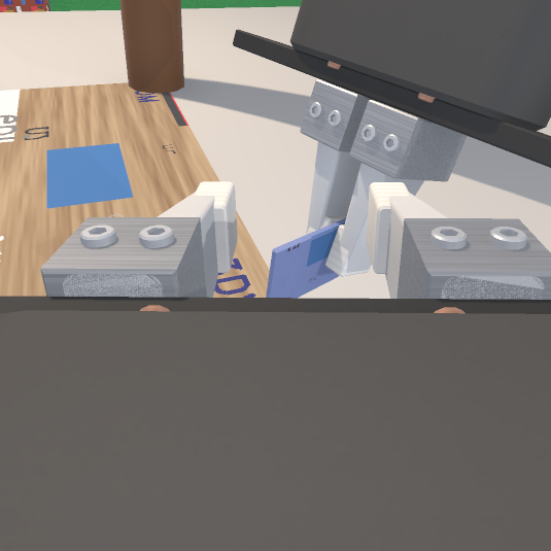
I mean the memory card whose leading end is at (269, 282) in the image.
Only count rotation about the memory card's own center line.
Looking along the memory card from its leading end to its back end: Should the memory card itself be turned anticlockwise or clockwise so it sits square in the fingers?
Anticlockwise
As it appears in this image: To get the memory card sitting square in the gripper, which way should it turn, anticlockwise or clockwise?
Anticlockwise
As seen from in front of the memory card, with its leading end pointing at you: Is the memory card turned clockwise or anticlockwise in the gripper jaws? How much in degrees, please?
Clockwise, 5 deg
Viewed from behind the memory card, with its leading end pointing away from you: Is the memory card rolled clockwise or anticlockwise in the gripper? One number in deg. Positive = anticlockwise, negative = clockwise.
5
